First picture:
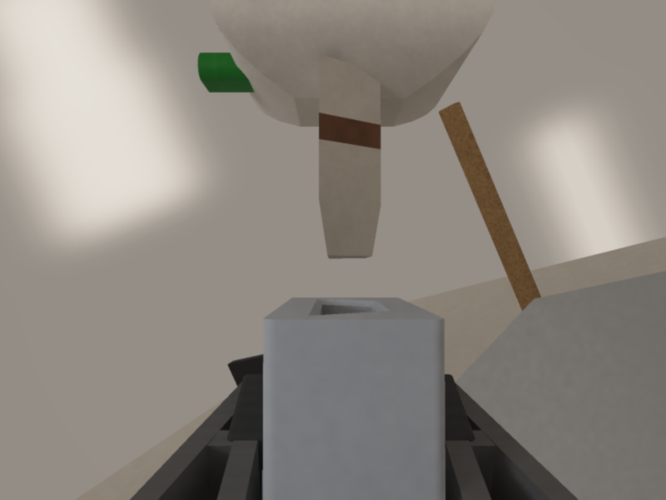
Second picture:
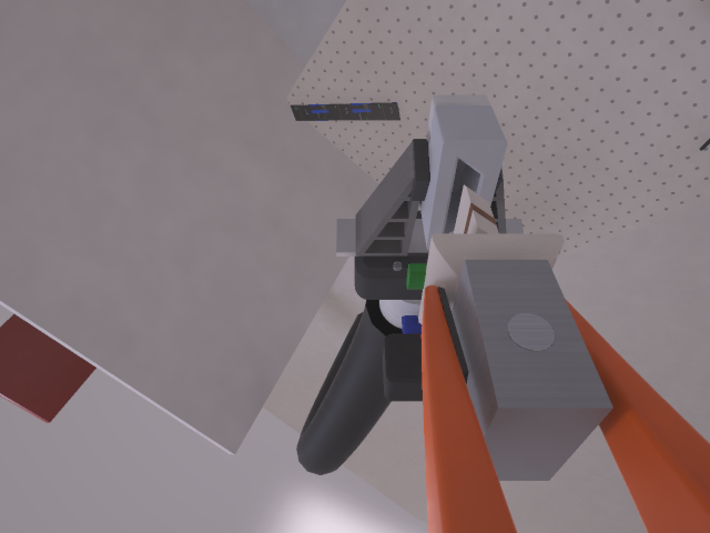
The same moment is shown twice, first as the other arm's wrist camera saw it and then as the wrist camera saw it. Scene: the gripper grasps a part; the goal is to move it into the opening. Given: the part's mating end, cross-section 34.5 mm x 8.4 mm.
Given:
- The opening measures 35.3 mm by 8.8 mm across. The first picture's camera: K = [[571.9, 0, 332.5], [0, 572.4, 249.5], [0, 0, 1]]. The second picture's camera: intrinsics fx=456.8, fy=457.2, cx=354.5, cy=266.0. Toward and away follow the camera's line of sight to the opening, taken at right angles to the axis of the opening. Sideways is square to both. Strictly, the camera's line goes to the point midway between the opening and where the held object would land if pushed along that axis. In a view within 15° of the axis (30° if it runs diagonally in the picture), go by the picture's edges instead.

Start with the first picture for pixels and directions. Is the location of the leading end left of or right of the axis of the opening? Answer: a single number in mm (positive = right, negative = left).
0.0
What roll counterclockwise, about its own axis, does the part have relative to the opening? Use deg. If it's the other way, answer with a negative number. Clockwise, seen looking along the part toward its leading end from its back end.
0.0
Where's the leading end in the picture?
(348, 257)
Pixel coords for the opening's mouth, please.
(348, 305)
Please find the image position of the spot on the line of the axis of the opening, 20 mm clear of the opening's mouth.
(348, 177)
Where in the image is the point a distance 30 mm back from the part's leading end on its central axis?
(348, 67)
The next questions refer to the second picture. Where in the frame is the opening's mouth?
(462, 201)
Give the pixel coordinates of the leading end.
(466, 215)
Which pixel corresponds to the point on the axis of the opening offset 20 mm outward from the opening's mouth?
(472, 239)
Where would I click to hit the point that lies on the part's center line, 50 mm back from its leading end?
(497, 332)
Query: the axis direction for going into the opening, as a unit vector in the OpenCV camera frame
[0.00, -0.72, 0.69]
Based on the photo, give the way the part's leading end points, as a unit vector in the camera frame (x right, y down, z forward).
[0.00, -0.72, 0.69]
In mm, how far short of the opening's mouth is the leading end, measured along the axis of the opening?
7.5 mm
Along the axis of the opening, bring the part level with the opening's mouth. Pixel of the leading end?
(462, 201)
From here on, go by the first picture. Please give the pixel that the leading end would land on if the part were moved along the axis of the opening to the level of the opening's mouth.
(348, 305)
